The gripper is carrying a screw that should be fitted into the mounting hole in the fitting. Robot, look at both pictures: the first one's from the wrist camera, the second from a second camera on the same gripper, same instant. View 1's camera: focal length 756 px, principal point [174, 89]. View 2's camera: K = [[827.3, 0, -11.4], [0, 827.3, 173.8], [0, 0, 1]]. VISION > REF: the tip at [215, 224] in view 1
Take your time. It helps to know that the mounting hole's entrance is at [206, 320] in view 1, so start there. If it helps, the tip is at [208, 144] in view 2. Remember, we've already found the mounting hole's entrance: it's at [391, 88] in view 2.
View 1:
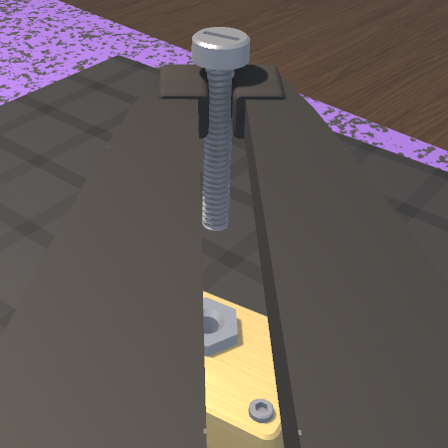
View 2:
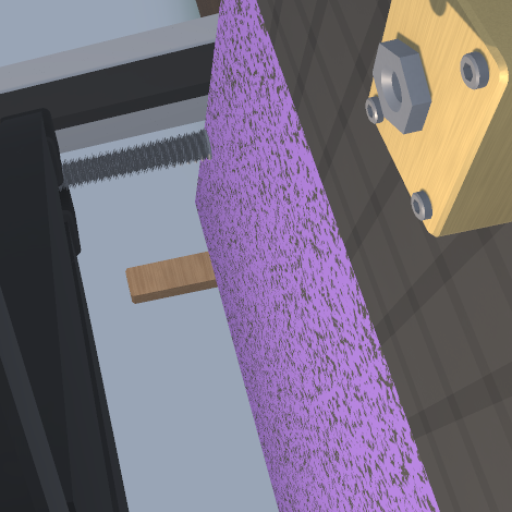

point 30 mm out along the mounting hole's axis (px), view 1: [208, 221]
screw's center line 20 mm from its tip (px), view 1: [217, 144]
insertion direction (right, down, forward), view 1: [0.00, 0.90, 0.44]
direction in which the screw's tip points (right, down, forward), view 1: [0.00, 0.91, 0.42]
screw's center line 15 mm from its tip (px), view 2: [125, 161]
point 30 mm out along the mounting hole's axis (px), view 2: [227, 125]
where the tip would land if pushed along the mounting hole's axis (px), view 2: [410, 98]
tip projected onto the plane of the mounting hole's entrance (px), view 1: [211, 344]

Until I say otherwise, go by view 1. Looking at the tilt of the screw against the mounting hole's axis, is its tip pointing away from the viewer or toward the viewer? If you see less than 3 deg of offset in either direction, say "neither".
neither

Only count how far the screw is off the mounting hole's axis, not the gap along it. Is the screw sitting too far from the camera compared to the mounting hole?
No

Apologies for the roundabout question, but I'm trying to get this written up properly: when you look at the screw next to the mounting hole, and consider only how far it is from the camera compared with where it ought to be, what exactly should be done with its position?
Move it farther from the camera

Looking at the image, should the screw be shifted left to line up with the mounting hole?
Yes

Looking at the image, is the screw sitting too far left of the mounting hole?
No
